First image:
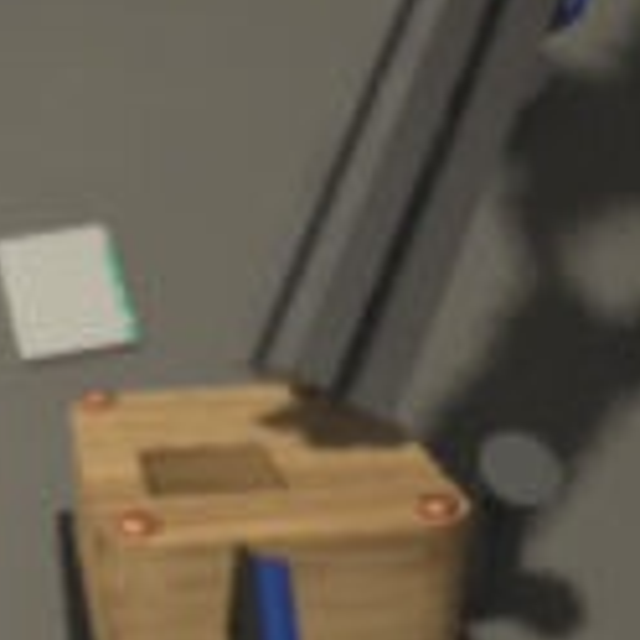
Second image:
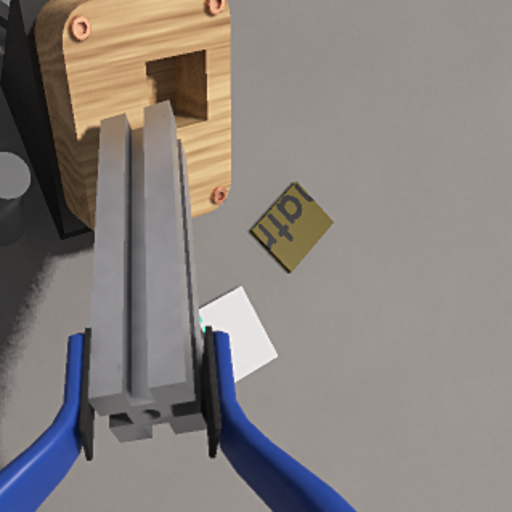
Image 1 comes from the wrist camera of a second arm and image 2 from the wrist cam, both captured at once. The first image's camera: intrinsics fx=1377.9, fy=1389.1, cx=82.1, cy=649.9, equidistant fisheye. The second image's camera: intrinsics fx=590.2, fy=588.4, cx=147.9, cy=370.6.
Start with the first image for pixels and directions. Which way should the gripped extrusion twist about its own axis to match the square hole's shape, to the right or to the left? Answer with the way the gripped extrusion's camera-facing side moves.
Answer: Left

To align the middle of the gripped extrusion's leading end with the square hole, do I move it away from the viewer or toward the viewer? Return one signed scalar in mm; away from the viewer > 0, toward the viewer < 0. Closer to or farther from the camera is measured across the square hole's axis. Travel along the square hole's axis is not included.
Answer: -11.5

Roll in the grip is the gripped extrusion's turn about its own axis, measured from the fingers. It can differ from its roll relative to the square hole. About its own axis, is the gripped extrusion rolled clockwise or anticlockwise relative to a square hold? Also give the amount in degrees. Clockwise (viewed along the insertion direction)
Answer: 16° anticlockwise

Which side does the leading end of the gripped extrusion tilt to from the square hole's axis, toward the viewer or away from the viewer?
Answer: Toward

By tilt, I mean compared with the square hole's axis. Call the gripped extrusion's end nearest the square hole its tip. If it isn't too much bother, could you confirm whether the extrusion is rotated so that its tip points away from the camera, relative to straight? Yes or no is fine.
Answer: No

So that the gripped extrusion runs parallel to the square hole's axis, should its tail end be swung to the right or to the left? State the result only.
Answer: Left

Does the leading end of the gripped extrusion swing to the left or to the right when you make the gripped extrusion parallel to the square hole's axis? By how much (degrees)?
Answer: 23° right

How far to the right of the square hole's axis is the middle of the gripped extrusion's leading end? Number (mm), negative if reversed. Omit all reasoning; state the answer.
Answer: 14.7

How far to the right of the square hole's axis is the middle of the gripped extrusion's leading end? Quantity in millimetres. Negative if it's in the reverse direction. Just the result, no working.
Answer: 14.7
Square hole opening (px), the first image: [209, 468]
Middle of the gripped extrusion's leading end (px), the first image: [307, 391]
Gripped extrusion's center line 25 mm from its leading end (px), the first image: [367, 246]
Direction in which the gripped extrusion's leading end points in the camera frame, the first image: [-0.39, 0.92, 0.09]
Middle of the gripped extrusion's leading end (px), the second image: [145, 140]
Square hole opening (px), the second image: [178, 92]
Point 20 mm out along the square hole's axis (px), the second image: [214, 105]
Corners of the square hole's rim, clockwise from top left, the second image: [145, 61], [205, 49], [208, 120], [151, 135]
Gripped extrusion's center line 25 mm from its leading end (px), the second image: [146, 197]
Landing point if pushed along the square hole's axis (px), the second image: [132, 133]
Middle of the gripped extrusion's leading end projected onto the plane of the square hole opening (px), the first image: [306, 443]
